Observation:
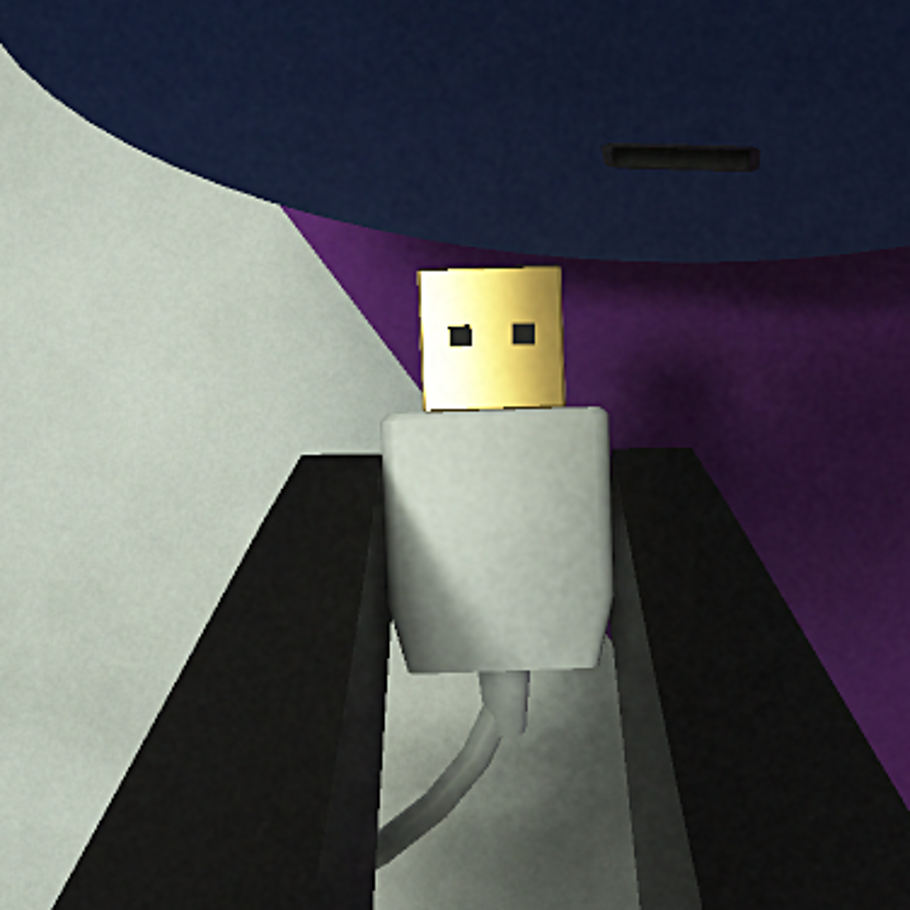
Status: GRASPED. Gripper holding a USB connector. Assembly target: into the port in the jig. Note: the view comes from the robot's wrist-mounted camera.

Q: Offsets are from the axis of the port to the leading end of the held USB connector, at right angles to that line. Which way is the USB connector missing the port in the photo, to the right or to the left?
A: It's missing it to the left.
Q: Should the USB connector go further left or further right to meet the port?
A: right
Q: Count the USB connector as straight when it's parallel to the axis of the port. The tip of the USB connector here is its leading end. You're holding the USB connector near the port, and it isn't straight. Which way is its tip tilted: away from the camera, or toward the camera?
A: toward
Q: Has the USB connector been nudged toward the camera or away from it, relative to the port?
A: Toward it
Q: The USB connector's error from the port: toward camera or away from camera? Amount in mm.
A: Toward camera, 7.7 mm.
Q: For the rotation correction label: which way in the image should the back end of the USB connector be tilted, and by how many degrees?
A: Left, 6°
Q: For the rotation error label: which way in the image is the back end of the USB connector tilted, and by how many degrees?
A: Right, 6°
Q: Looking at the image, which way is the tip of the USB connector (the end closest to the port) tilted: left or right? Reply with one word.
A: left
